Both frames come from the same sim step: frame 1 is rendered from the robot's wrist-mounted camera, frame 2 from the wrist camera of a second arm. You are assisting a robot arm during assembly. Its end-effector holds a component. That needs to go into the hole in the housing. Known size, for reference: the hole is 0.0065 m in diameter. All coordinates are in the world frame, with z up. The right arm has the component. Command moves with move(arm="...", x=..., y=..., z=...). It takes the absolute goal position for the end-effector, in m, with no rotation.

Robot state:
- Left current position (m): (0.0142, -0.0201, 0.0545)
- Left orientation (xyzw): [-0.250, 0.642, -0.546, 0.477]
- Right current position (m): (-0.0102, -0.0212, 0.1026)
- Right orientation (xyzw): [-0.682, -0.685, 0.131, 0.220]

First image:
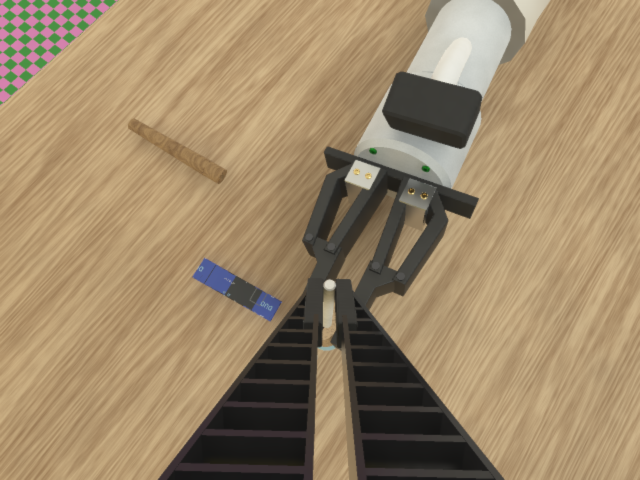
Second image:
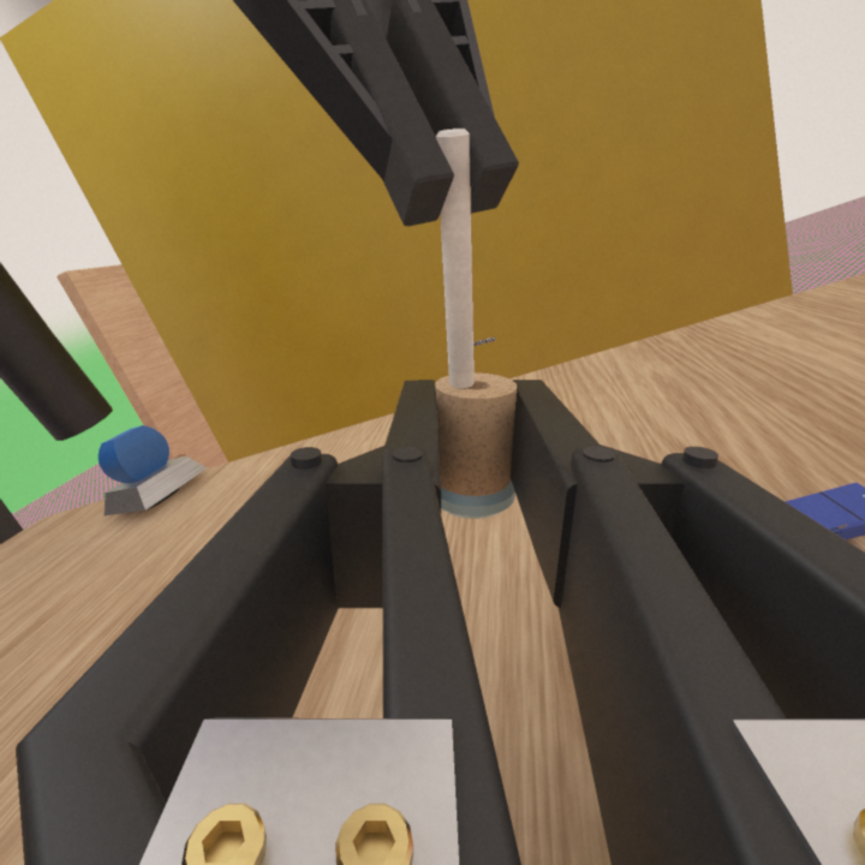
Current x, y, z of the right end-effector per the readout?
(-0.0102, -0.0212, 0.1026)
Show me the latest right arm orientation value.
[-0.682, -0.685, 0.131, 0.220]
